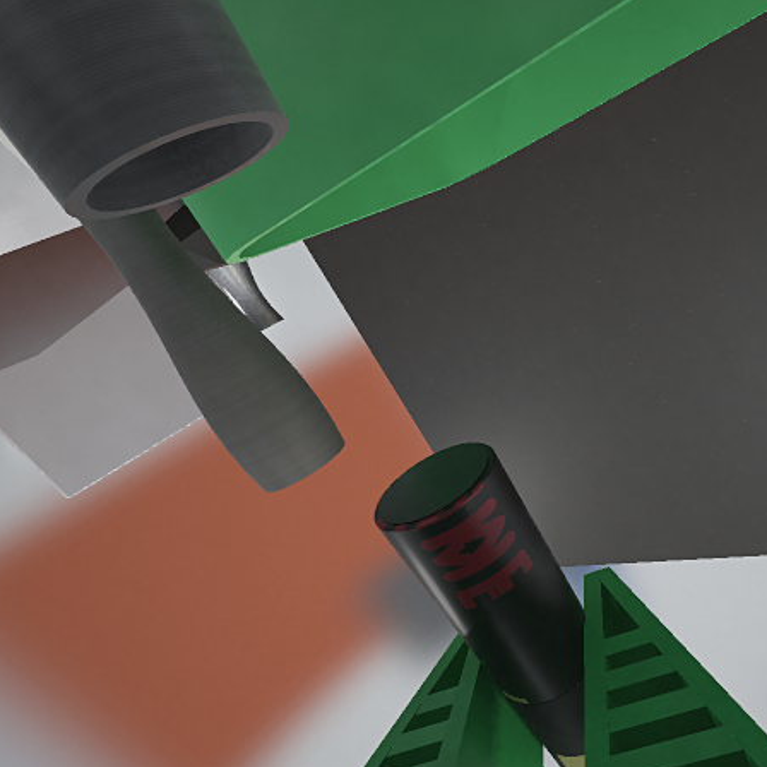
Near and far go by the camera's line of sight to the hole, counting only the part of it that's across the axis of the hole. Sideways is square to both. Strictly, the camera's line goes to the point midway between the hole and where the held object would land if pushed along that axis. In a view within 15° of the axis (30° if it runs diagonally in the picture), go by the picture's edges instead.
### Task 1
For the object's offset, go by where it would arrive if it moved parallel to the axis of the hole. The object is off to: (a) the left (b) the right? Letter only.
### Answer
b
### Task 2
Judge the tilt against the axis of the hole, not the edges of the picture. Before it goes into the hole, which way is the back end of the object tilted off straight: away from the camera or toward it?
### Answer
The back end is tilted 4° away from the camera.
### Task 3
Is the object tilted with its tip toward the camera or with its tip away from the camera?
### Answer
It's tilted 4° with its tip toward the camera.
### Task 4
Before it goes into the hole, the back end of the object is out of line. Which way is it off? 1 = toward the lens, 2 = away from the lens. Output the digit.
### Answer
2
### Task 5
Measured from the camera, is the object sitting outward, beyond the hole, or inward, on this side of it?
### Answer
Inward
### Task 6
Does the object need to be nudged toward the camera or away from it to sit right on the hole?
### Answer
Away from it
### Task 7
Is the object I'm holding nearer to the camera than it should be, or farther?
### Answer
It's nearer than it should be.
